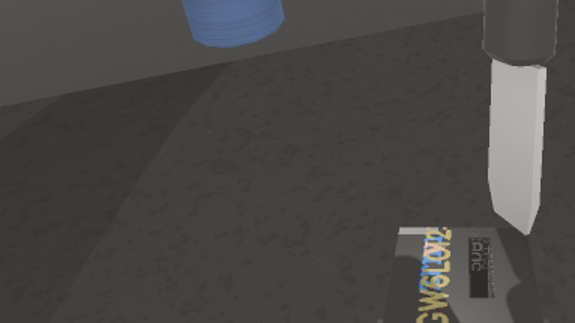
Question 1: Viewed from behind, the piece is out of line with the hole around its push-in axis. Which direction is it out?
Counterclockwise
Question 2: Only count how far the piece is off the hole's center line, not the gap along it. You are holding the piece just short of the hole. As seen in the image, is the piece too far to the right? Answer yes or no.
Yes
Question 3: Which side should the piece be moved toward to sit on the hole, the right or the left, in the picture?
left
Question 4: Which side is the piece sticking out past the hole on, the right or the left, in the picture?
right
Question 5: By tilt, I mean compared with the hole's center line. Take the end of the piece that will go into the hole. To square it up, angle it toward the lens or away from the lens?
Away from the lens
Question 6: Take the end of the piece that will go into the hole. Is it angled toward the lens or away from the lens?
Toward the lens
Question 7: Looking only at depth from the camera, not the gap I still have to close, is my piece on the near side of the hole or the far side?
It's on the far side.
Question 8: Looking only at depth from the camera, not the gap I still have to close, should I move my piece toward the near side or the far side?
Toward the near side.
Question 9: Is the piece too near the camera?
No
